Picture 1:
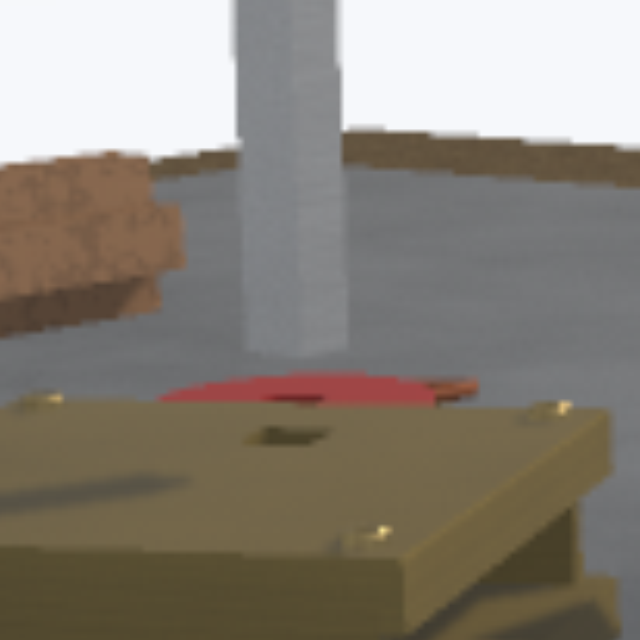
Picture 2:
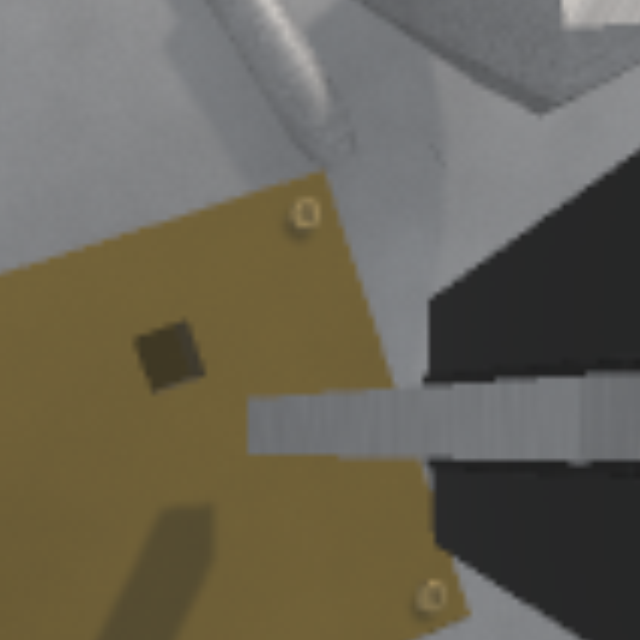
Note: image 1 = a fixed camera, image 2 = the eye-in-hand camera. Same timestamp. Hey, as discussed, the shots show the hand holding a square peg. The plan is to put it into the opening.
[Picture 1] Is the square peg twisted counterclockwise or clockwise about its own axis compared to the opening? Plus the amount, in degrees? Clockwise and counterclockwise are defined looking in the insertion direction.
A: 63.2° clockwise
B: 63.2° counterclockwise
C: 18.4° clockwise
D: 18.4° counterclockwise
C
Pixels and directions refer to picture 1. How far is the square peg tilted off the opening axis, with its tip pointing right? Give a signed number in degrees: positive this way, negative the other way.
-2.0
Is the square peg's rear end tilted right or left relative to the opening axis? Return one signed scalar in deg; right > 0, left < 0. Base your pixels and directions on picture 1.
2.0
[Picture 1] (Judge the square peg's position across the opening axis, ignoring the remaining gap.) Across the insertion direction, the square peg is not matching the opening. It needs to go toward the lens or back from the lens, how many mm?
Back from the lens, 14.6 mm.
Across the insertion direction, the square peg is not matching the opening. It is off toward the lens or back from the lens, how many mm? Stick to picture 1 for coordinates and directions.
Toward the lens, 14.6 mm.
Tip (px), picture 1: (297, 348)
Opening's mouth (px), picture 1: (286, 436)
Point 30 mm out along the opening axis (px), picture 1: (266, 155)
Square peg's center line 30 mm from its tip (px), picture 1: (287, 51)
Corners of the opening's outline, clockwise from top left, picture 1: (235, 443), (264, 427), (337, 429), (309, 445)
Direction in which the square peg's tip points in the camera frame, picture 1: [-0.01, 0.95, 0.32]
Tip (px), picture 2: (272, 425)
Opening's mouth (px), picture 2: (170, 357)
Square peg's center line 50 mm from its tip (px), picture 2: (457, 421)
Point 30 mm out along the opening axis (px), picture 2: (238, 345)
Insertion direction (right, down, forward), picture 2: [-0.30, 0.01, 0.95]
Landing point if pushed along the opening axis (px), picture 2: (243, 425)
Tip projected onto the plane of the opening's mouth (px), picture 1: (305, 462)
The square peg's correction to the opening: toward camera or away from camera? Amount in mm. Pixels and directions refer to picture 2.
Toward camera, 10.2 mm.
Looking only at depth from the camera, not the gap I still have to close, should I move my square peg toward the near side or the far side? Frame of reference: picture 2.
Toward the near side.
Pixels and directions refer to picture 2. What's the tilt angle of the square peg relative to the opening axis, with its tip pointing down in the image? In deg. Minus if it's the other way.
0.2
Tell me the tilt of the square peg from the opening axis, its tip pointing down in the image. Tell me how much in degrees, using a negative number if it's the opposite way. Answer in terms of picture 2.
0.2
